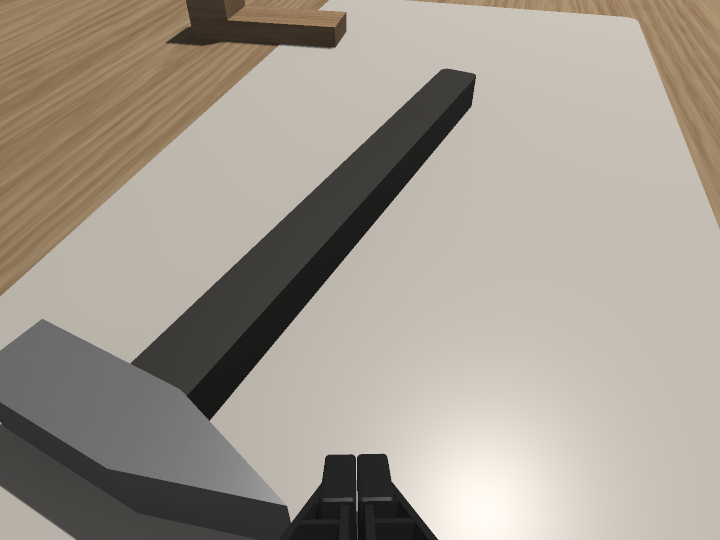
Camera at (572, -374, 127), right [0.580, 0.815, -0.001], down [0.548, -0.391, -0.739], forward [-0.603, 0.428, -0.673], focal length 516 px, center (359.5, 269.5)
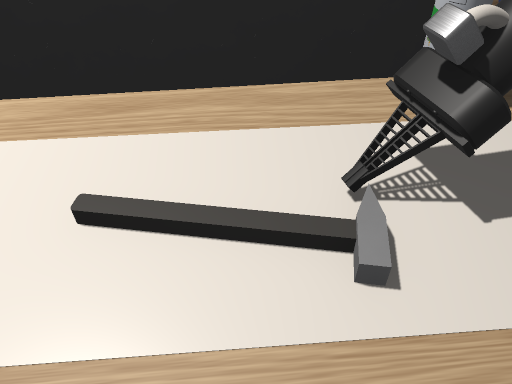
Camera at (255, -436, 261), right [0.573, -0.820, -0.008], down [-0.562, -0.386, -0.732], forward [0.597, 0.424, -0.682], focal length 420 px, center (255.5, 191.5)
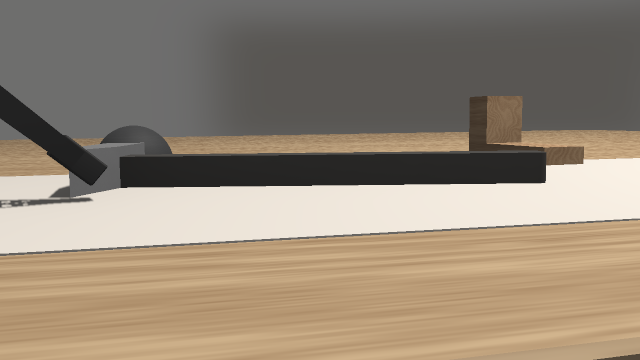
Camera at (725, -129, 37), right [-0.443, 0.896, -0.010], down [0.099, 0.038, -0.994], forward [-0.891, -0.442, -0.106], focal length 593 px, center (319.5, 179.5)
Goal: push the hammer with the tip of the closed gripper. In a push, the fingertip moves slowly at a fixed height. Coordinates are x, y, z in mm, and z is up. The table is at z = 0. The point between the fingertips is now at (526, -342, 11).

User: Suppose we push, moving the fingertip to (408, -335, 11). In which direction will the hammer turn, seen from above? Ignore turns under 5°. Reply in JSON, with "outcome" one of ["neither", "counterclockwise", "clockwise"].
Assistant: {"outcome": "counterclockwise"}

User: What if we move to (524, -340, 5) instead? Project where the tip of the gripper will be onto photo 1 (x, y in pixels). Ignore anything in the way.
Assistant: (361, 478)

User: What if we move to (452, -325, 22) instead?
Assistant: (266, 247)
